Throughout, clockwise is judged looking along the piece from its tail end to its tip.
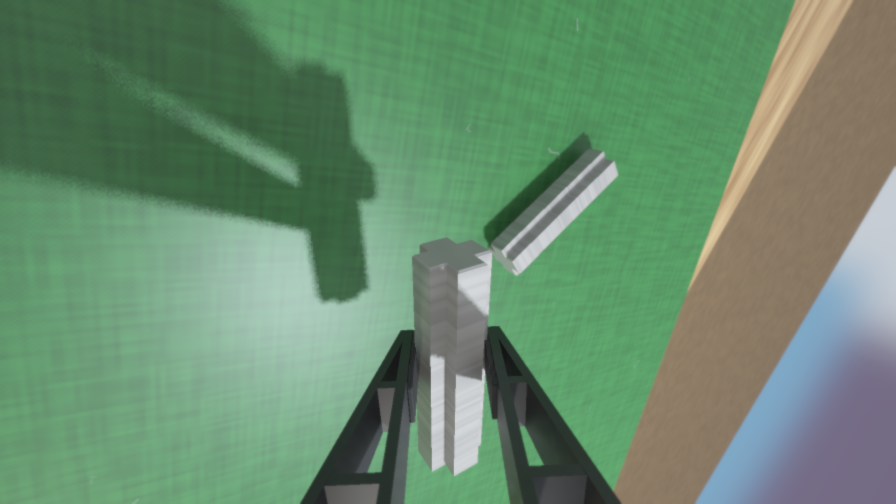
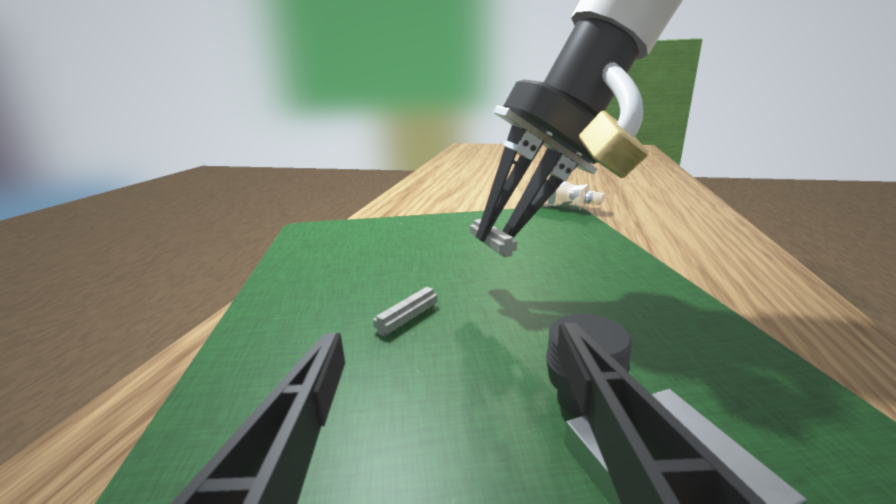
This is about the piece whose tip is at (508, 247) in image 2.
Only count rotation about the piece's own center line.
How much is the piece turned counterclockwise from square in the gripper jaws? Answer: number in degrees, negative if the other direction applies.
-31
